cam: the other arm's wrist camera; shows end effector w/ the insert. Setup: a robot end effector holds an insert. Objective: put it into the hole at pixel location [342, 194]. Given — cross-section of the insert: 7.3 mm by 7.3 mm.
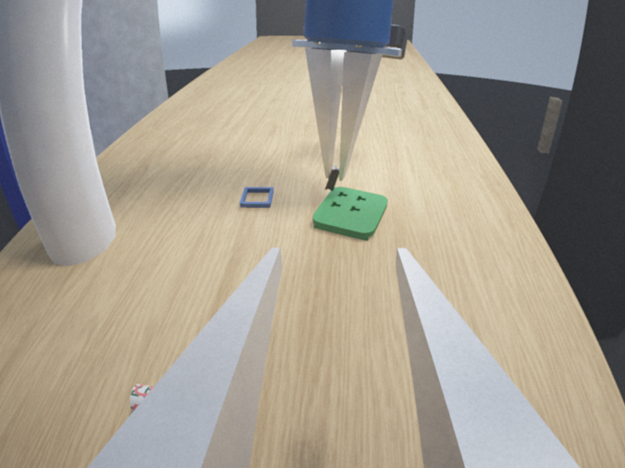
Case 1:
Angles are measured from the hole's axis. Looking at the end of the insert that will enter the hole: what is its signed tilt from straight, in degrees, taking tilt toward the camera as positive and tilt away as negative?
-7°
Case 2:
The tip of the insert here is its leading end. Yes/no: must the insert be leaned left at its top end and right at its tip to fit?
yes
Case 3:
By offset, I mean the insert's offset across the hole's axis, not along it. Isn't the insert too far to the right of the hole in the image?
No
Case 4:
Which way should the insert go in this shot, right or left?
It should go right.
